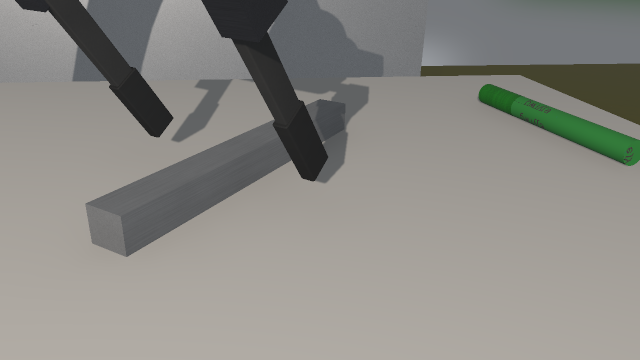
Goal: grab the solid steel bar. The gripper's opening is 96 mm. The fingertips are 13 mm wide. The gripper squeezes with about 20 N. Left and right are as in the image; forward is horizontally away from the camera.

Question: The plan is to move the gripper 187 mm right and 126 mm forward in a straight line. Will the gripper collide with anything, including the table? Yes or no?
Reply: Yes
